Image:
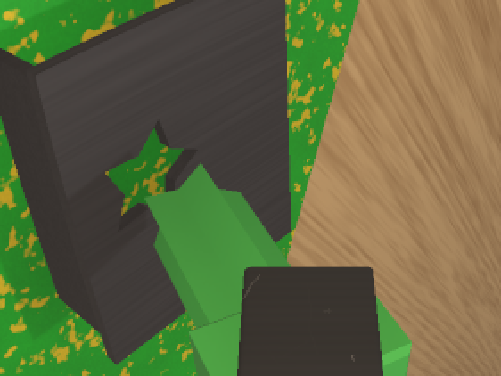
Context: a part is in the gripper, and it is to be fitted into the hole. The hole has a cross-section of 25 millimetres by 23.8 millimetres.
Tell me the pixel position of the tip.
[190, 208]
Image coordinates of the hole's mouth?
[151, 177]
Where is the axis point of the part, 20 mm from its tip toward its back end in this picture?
[229, 275]
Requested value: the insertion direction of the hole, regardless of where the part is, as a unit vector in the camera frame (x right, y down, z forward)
[-0.75, -0.45, 0.48]
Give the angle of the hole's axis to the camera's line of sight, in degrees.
48 deg
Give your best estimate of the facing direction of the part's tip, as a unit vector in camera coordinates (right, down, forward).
[-0.44, -0.63, 0.64]
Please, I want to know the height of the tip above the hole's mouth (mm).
14.2 mm
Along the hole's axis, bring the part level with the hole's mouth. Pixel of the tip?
[144, 180]
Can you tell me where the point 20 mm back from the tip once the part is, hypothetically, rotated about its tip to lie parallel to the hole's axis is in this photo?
[265, 254]
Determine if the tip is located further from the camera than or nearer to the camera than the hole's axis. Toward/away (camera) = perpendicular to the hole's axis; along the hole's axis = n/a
Nearer
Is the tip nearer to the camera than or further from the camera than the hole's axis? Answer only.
Nearer
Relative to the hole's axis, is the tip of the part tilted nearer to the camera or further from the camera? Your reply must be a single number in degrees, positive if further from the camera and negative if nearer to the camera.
+13
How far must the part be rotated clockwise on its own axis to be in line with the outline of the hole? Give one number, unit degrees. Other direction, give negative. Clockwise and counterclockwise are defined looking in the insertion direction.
+1
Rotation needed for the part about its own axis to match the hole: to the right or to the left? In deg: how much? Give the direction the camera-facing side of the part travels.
Right, 1 deg
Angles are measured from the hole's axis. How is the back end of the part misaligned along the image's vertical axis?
Tilted down
